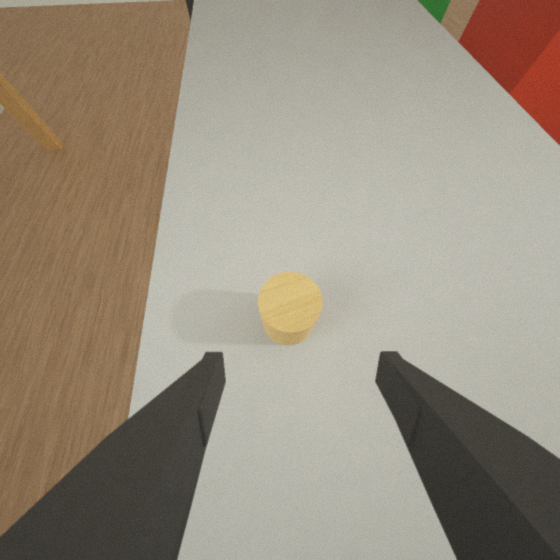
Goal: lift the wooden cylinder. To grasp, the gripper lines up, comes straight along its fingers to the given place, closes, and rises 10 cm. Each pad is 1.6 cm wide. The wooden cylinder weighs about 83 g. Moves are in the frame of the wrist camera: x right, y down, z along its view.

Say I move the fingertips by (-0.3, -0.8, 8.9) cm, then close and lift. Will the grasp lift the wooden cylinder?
Yes.
